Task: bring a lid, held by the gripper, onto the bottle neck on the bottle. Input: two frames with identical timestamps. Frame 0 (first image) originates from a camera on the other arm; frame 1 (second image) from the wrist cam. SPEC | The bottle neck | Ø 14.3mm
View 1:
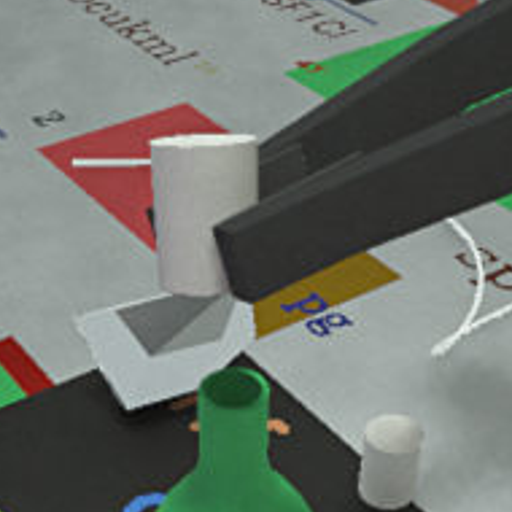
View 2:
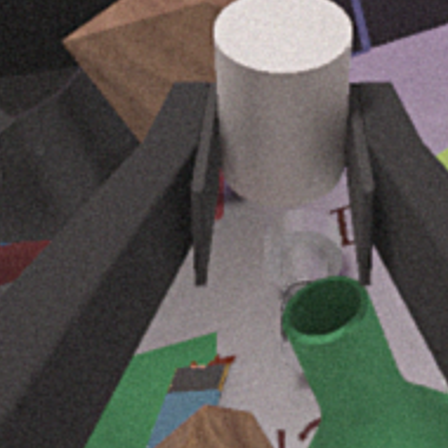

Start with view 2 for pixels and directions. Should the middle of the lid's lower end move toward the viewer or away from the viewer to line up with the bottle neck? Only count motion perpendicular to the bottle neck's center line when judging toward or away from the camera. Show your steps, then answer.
View 2: leading end at (282, 163), bottle neck at (324, 307)
View 1: leading end at (209, 284), bottle neck at (233, 389)
Let g be the gap along the axis, d the offset away from view 2's camera, and s the offset to the right in view 2
s ≈ 2.6 mm
In view 2 it looks 21.1 mm out along the axis: 0.76 g + 0.65 d - 0.01 s = 21.1
In view 1 it looks 18.7 mm out along the axis: 0.77 g - 0.45 d + 0.44 s = 18.7
Solving: g = 24.8 mm, d = 3.5 mm
So: toward

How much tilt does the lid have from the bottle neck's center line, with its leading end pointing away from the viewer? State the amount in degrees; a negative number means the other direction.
+14
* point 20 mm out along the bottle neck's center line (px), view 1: (232, 304)
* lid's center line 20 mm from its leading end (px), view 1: (204, 168)
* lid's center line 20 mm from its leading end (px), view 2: (282, 56)
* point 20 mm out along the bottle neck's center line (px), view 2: (282, 207)
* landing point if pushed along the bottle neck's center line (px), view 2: (334, 287)
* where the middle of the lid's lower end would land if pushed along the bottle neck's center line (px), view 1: (211, 391)
